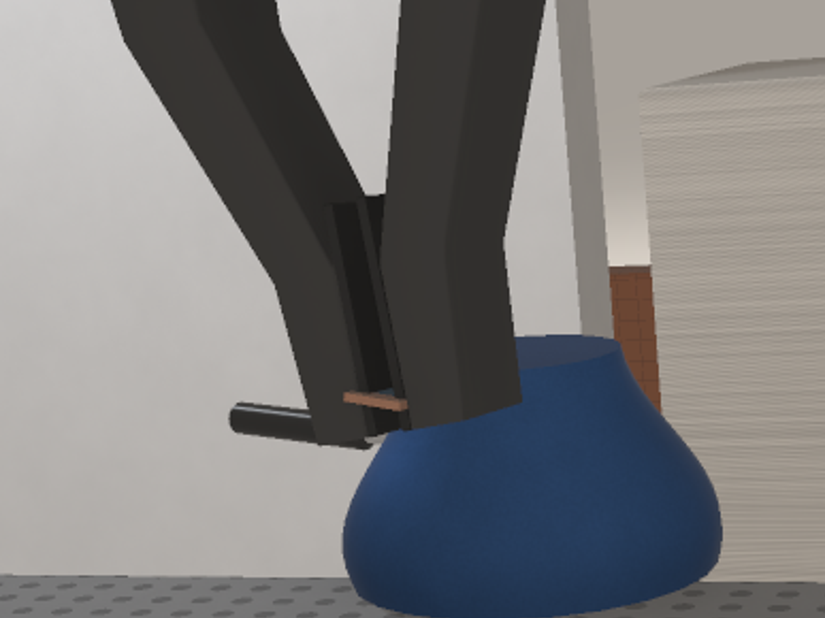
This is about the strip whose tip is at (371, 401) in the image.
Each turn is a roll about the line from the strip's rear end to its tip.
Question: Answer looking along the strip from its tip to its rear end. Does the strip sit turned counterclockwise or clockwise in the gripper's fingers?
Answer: Clockwise
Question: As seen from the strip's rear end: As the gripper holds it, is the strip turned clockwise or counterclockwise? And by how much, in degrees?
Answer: Counterclockwise, 19°
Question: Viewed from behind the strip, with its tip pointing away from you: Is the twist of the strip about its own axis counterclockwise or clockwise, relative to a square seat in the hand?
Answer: Counterclockwise
